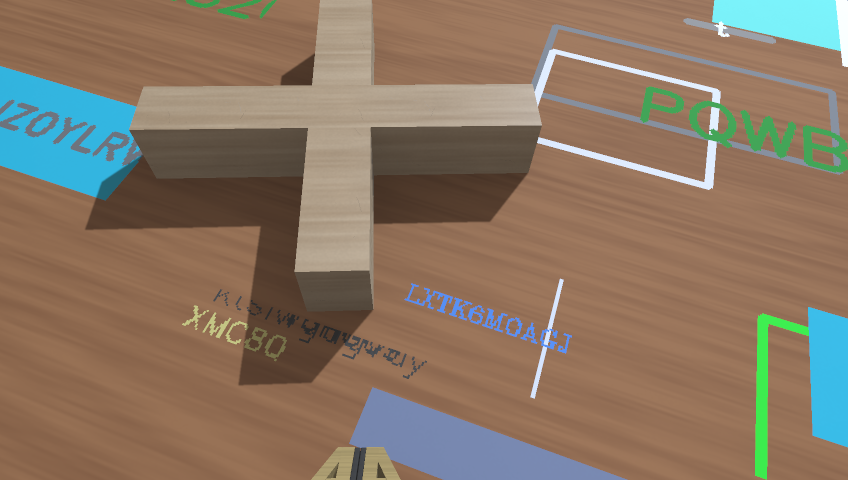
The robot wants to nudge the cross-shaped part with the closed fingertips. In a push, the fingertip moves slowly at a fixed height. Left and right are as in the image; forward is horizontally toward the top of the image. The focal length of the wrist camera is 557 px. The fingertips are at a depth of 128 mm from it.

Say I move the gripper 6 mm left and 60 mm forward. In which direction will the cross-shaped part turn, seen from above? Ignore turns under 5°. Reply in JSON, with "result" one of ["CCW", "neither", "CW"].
{"result": "neither"}

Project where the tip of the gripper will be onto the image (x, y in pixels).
(352, 242)

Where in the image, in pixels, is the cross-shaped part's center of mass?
(343, 131)

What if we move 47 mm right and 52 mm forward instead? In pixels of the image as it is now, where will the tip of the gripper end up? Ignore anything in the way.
(539, 270)

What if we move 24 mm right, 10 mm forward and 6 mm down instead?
(462, 425)
